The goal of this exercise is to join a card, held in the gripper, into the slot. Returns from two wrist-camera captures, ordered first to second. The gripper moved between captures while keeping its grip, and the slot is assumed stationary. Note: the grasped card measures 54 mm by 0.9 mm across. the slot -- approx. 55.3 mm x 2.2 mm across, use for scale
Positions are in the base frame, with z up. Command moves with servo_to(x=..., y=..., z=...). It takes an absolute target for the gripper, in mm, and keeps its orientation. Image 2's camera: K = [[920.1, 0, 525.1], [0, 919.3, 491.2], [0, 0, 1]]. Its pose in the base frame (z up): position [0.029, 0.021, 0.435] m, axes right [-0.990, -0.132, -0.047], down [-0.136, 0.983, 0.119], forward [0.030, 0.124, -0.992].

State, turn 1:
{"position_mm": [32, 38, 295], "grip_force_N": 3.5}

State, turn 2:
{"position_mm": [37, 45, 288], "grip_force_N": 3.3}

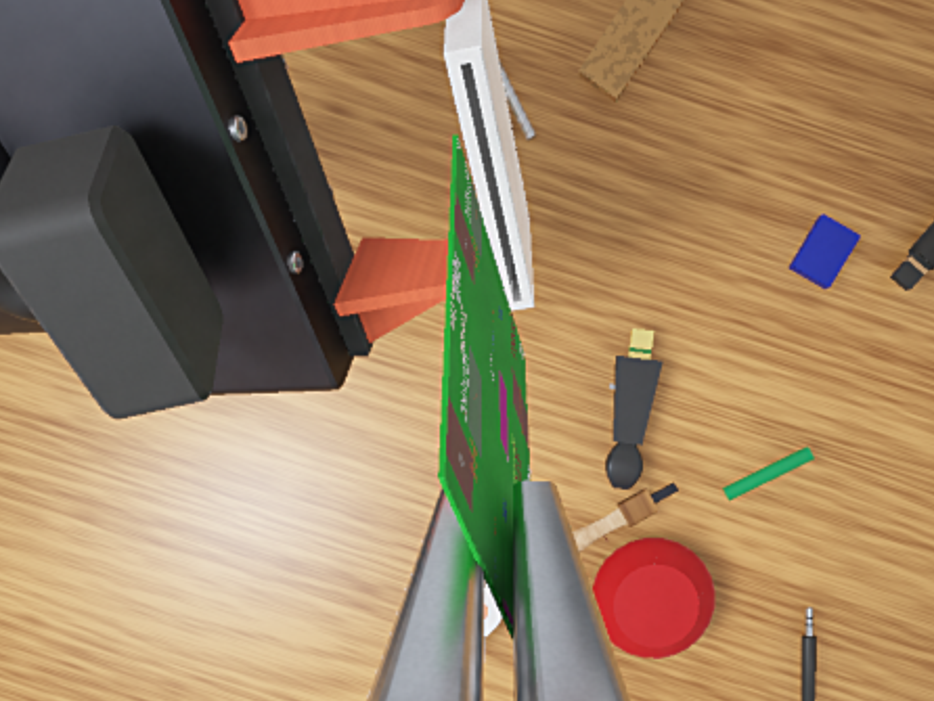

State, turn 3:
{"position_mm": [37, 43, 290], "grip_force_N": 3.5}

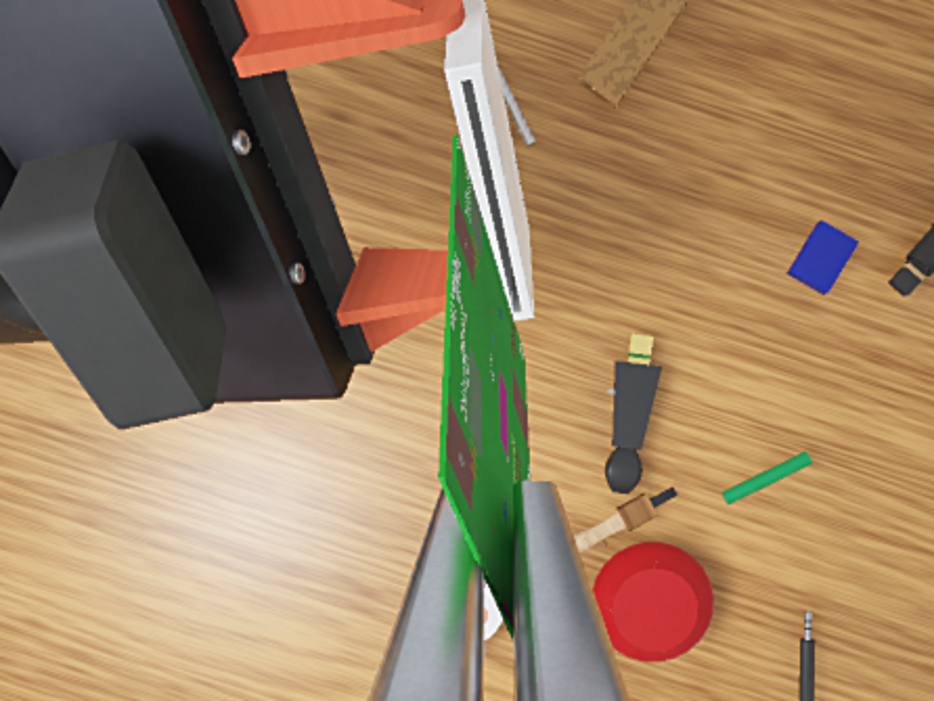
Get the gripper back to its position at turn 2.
servo_to(x=37, y=45, z=288)
